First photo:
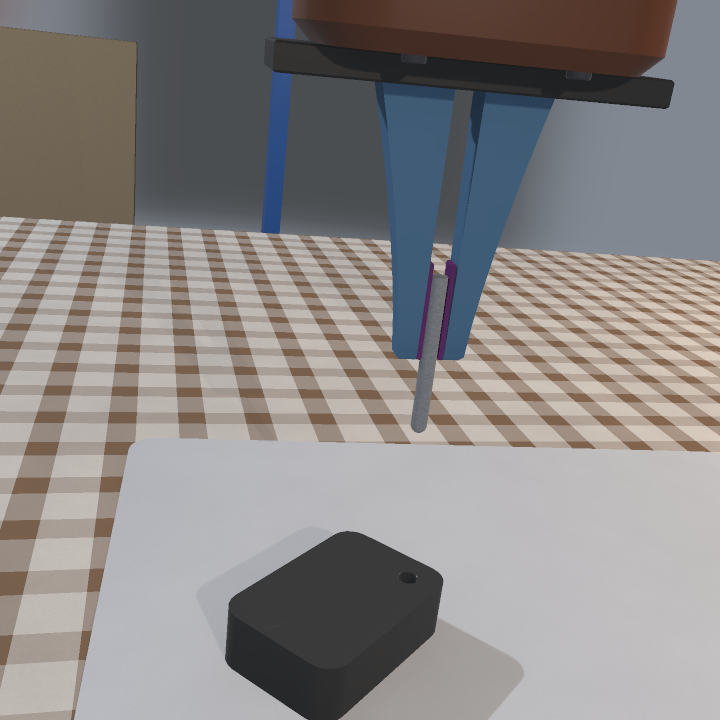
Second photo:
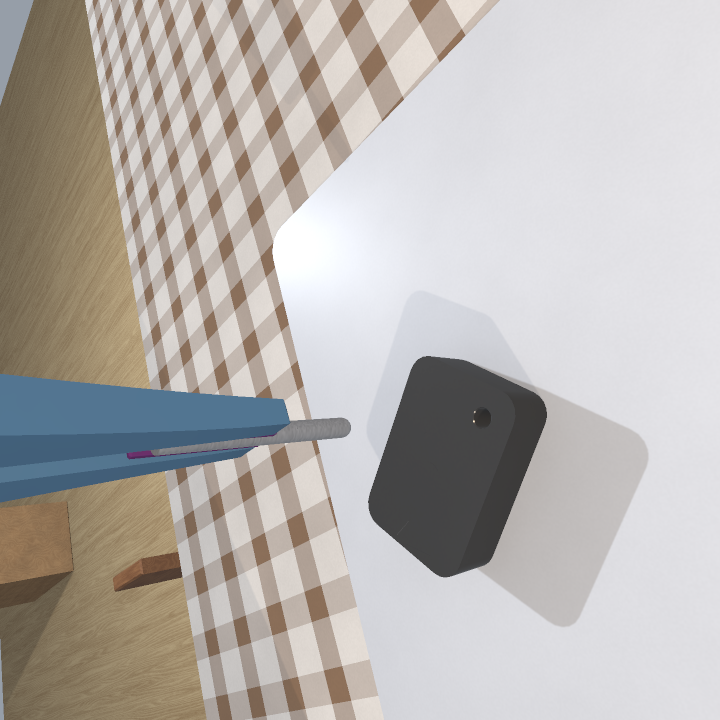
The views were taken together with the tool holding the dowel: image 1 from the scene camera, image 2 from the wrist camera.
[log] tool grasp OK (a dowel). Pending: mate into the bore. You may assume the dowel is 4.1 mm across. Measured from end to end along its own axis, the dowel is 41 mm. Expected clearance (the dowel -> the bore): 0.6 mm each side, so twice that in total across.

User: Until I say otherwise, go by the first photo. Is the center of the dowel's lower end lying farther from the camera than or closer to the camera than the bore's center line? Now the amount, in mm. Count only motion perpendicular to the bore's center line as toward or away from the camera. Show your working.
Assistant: The first photo: leading end at (417, 431), bore at (407, 577)
The second photo: leading end at (348, 427), bore at (481, 418)
Let g be the gap along the axis, d the offset away from the first photo's camera, and s the offset to the right in the first photo
s ≈ -3.1 mm
In the first photo it looks 35.9 mm out along the axis: 0.83 g + 0.56 d = 35.9
In the second photo it looks 1.4 mm across the axis (down is positive): -1.0 d - 0.05 s = 1.4
Solving: g = 44.1 mm, d = -1.2 mm
Answer: closer, 1.2 mm

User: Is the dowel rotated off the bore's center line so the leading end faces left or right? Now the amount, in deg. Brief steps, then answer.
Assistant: Leading end at (417, 431)
30 mm back along its center line: (433, 321)
If it were straight, that would be at (434, 319)
The difference has a component of 0.7 px left
At about 4.15 px/mm, that's 0.7 / 4.15 = 0.2 mm
Its rear end leans asin(0.2 / 30) = 0° that way
Answer: 0°

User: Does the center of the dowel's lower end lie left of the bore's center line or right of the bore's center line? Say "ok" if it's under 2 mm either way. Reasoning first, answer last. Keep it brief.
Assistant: Leading end at (417, 431), bore at (407, 577)
Gap along the axis ≈ 44.1 mm
Pushed straight in, it lands at (396, 578)
Its miss has a component of 11.5 px left
Scale that way ≈ 3.67 px/mm
Offset = 11.5 / 3.67 = 3.1 mm
Answer: left

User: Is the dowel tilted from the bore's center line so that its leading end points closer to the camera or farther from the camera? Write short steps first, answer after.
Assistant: Leading end at (417, 431)
30 mm back along its center line: (433, 321)
If it were straight, that would be at (434, 319)
The difference has a component of 1.3 px closer to the camera
At about 1.16 px/mm, that's 1.3 / 1.16 = 1.1 mm
Its rear end leans asin(1.1 / 30) = 2° that way, so its leading end points farther from the camera
Answer: farther
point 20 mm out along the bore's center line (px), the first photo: (417, 513)
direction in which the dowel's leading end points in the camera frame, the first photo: [-0.10, 0.92, 0.37]
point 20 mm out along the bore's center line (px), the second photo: (432, 418)
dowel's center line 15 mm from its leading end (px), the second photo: (289, 431)
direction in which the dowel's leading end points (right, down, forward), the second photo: [0.72, 0.02, 0.69]
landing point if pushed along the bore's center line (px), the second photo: (472, 423)
